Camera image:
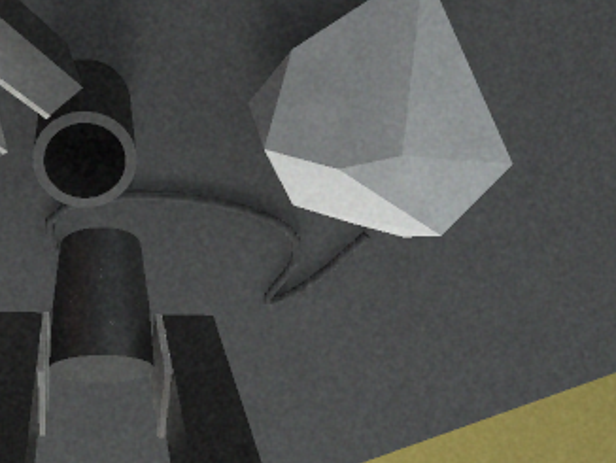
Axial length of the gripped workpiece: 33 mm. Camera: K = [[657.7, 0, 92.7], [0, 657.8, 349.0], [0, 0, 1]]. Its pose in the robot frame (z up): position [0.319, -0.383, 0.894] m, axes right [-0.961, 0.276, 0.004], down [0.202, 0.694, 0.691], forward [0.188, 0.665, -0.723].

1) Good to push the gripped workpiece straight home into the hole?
No. Swing the gripped workpiece's back end 29.4 degrees toward the camera, pivoting on its leading end. Shift the gripped workpiece 4.2 mm left and 1.2 mm toward the camera. Then slide it straight in.
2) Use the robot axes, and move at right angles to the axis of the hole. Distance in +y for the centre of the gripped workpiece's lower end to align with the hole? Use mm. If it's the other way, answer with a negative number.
-2.3
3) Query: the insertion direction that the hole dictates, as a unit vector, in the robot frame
[0.00, 0.00, -1.00]
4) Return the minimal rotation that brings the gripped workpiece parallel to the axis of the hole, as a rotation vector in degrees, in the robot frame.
[28, -8, 0]
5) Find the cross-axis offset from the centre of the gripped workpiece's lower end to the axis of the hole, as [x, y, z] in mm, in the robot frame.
[3.8, -2.3, 0.0]
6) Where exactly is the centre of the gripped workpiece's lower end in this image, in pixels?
[100, 246]
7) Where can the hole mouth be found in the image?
[84, 162]
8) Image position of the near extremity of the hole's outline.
[84, 122]
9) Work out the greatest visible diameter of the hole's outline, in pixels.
82 px
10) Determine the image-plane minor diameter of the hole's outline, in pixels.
75 px
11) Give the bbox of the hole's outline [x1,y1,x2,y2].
[43, 122, 125, 198]
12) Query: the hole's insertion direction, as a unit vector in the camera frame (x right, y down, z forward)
[0.00, -0.69, 0.72]
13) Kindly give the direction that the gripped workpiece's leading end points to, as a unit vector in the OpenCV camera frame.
[0.00, -0.96, 0.29]
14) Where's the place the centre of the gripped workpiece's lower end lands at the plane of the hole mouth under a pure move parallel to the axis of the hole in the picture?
[98, 165]
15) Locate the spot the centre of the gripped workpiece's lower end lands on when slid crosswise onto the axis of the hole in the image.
[83, 242]
